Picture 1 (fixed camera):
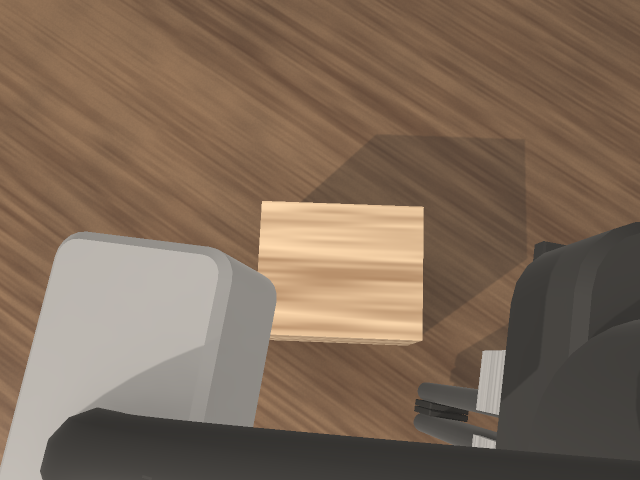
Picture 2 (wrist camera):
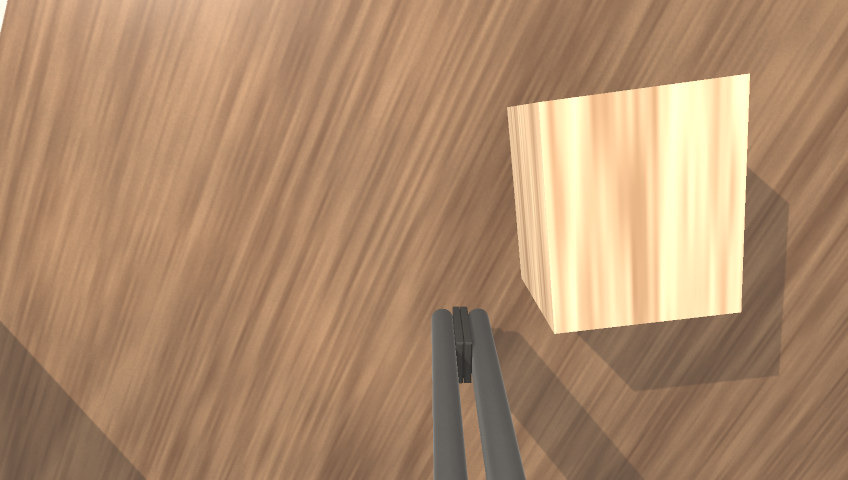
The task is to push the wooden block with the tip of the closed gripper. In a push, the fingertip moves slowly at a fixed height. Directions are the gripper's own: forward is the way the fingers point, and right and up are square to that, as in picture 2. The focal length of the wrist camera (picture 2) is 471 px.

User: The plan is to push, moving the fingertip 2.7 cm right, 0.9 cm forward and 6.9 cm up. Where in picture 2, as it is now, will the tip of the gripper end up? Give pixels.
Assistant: [551, 110]

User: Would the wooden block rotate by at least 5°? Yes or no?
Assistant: Yes

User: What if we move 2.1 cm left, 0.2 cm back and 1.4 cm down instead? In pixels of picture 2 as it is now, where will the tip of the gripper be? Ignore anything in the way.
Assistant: [399, 363]
